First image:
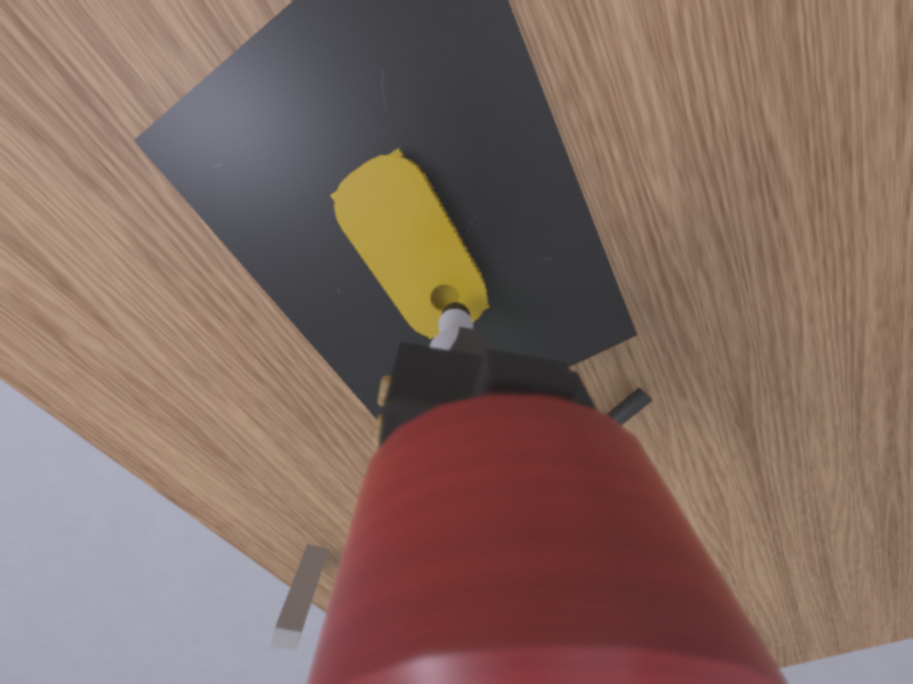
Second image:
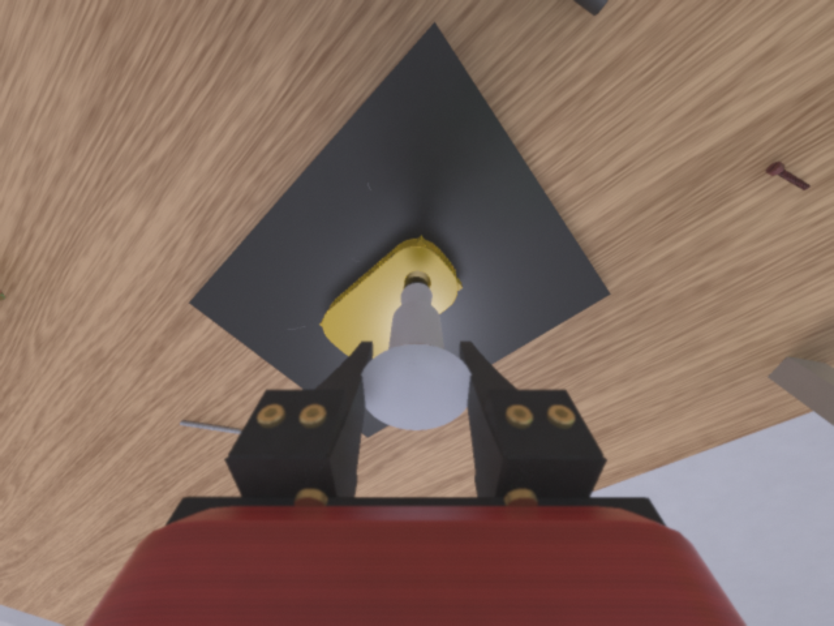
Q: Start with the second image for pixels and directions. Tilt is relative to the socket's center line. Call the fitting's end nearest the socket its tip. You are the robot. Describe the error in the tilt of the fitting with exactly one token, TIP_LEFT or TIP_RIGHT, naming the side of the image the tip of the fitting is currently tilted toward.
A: TIP_LEFT

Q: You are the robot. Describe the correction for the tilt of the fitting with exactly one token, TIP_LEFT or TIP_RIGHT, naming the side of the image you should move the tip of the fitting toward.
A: TIP_RIGHT

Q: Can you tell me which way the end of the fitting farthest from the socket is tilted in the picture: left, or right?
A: Right

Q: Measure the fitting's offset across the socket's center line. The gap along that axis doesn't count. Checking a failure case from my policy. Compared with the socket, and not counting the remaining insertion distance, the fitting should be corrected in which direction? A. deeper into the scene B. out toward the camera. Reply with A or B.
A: A

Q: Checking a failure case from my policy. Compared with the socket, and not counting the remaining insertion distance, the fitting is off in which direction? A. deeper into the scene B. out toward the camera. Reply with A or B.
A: B
